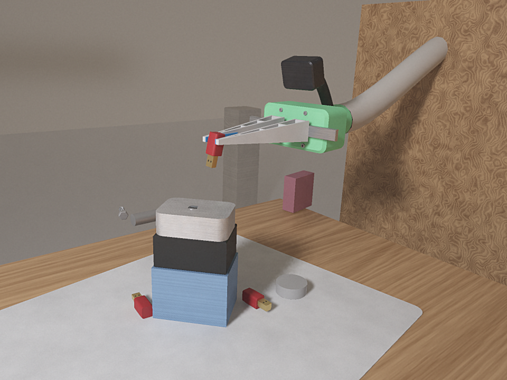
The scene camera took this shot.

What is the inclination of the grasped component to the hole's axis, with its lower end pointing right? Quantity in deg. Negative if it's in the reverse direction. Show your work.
Lower end at [211, 166]
30 mm back along its center line: [217, 136]
If it were straight, that would be at [211, 135]
The difference has a component of 5.4 px right
At about 1.07 px/mm, that's 5.4 / 1.07 = 5.0 mm
Its top leans asin(5.0 / 30) = 10° that way, so its lower end points left
Answer: -10
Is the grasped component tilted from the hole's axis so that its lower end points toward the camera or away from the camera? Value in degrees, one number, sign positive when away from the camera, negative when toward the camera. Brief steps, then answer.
If it were straight, the grasped component would be seen about 76° from end-on
It's seen about 77° from end-on
Its top leans 77 - 76 = 1° away from the camera, so its lower end points toward the camera
Answer: -1
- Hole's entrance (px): [193, 207]
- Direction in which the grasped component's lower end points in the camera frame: [-0.21, 0.95, 0.25]
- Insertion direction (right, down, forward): [-0.04, 0.95, 0.30]
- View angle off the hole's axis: 70°
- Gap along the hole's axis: 33.1 mm
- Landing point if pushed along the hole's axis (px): [210, 199]
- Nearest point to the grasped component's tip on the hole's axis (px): [193, 172]
